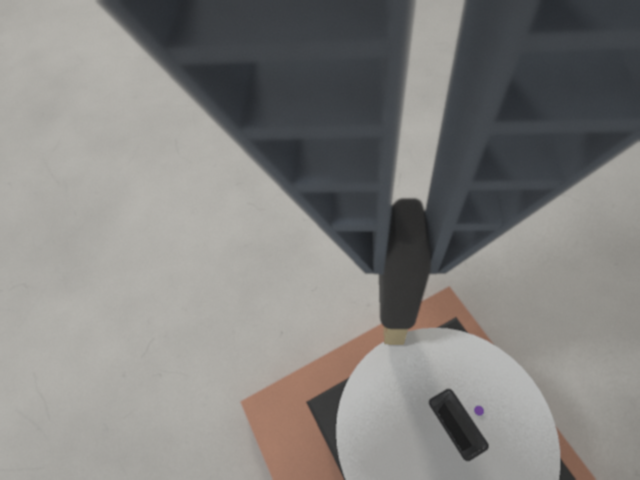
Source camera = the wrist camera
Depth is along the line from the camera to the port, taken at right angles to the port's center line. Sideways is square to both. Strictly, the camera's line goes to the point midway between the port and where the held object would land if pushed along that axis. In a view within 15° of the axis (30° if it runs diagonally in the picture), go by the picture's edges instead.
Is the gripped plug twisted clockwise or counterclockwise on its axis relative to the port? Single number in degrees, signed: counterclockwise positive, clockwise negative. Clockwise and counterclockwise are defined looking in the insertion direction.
-30

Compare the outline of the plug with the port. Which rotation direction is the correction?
Counterclockwise

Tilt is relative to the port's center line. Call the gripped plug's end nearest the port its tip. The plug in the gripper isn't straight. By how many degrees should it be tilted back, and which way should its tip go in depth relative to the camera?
2°, tip away from the camera

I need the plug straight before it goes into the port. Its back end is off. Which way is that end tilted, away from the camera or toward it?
Away from the camera.

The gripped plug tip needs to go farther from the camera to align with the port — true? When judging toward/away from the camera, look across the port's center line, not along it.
no

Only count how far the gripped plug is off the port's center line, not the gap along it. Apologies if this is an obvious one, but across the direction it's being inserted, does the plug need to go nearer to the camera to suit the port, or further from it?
nearer
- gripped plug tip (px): (393,319)
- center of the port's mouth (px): (457,423)
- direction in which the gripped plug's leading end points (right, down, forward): [0.07, 0.52, 0.85]
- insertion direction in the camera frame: [0.09, 0.50, 0.86]

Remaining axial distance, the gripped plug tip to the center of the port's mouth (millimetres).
Hard to tell when looking along the axis: about 0 to 3 mm. A side view would help.
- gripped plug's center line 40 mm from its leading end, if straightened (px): (405,228)
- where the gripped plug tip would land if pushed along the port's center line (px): (392,321)
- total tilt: 2°
